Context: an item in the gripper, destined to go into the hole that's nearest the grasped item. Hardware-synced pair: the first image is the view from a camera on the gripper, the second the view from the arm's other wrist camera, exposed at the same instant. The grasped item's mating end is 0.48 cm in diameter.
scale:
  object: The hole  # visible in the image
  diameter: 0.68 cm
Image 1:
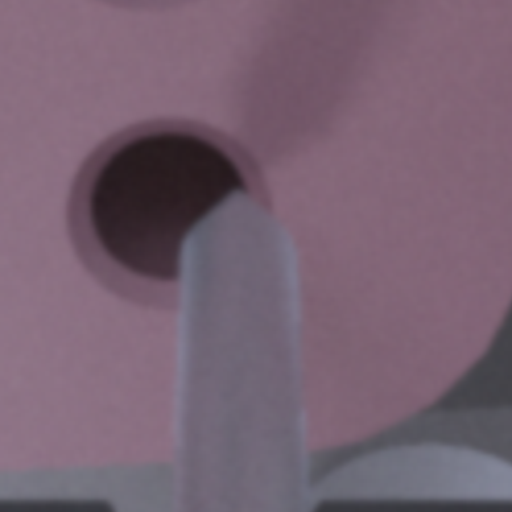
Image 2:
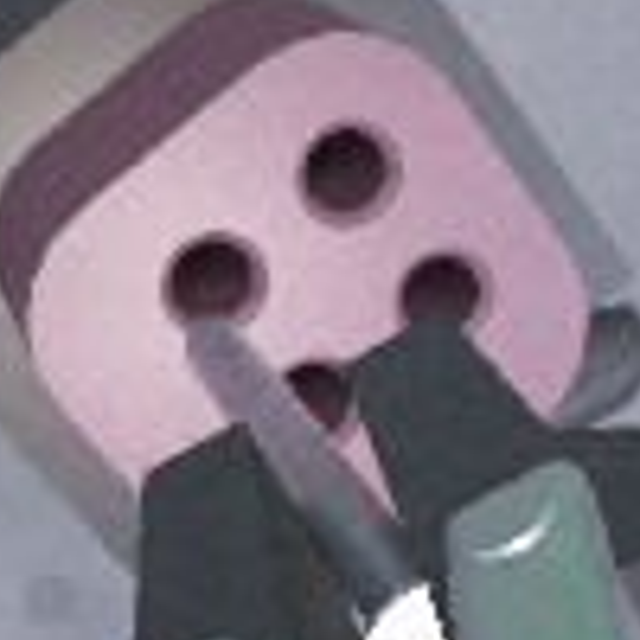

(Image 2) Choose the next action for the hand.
Move the item 1.7 mm to the right and 2.6 mm toward the top of the picture. Then slide it straight in.
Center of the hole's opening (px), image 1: (169, 214)
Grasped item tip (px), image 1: (238, 198)
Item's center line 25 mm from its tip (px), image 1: (240, 447)
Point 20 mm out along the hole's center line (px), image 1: (161, 388)
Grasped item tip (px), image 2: (195, 322)
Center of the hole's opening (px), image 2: (215, 285)
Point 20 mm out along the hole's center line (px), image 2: (283, 367)
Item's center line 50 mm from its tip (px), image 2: (383, 570)
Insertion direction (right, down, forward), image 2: [-0.14, -0.30, 0.94]
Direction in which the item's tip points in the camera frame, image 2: [-0.12, -0.27, 0.96]
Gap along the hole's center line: 1.1 mm
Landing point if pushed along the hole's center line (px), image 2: (192, 318)
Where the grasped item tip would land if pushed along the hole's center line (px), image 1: (237, 189)

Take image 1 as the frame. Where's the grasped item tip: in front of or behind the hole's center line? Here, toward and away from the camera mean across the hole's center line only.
In front

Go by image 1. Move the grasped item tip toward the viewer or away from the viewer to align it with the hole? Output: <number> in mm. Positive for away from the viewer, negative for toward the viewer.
1.2
